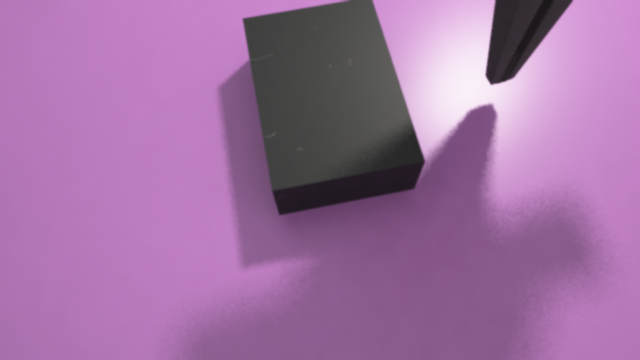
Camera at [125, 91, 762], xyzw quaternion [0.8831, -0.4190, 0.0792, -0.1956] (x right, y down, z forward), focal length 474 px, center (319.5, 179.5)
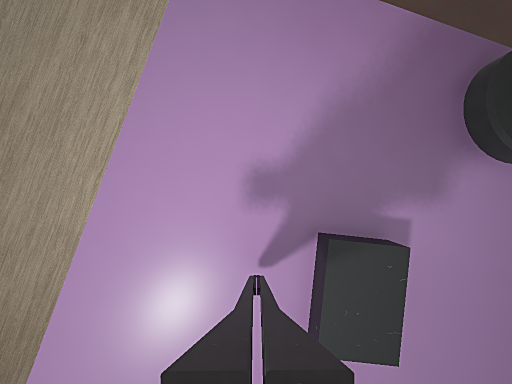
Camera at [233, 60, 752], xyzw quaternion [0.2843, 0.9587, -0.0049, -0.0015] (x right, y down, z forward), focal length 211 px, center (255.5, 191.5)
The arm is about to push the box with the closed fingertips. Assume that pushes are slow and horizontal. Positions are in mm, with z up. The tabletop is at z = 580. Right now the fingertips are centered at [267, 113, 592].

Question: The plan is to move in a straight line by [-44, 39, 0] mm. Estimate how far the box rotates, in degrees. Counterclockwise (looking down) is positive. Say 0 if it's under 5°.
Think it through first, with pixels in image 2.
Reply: The push goes from [256, 278] to [333, 289].
In image 2, it goes mostly right.
The center of mass is at [355, 293].
The push's line passes through the center of mass.
Pushing right, through the center of mass, slides it with almost no turn.
Answer: 0
